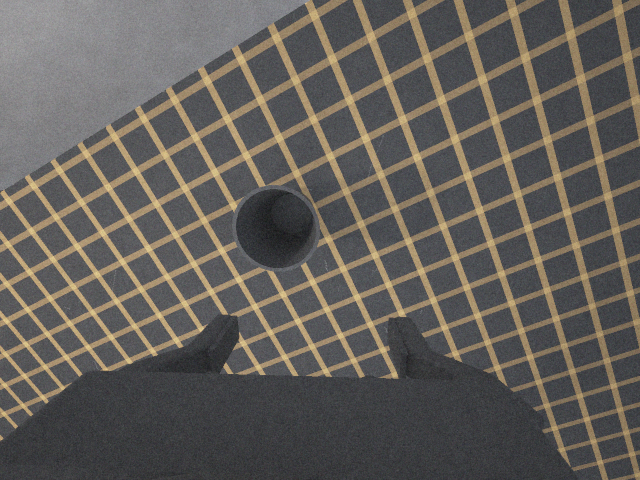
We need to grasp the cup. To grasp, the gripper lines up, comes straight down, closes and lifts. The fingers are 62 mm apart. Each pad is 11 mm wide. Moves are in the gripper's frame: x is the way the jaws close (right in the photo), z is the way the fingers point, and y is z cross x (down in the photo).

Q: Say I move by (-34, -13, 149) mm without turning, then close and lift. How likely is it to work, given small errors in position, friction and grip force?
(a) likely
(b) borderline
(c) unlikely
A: b

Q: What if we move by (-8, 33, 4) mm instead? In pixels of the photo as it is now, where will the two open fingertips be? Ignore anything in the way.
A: (232, 382) and (365, 386)

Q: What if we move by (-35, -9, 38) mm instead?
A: (200, 272) and (310, 272)

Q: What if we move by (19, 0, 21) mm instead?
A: (291, 302) and (419, 304)

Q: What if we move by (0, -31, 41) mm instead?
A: (259, 232) and (375, 232)

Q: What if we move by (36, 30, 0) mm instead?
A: (324, 388) and (468, 392)

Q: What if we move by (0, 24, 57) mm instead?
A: (273, 308) and (368, 309)

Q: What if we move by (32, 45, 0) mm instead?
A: (317, 414) and (456, 419)

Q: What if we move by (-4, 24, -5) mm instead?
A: (231, 382) and (377, 386)
